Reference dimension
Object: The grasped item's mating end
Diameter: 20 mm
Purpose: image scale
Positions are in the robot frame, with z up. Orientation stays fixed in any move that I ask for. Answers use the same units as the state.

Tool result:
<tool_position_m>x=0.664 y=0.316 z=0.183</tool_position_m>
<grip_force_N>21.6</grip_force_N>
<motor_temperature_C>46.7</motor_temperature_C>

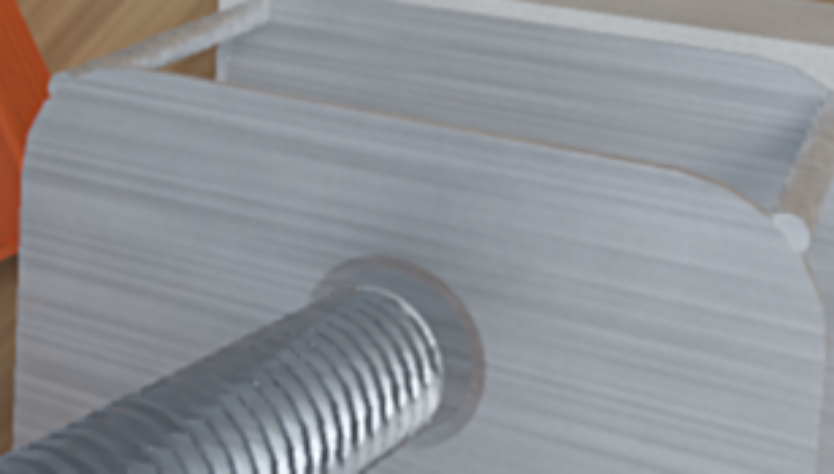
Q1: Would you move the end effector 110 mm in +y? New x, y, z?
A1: x=0.664 y=0.426 z=0.183

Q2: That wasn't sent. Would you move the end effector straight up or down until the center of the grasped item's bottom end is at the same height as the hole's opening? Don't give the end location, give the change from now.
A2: x=0.000 y=0.000 z=-0.004

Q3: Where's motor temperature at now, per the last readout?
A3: 46.7 C
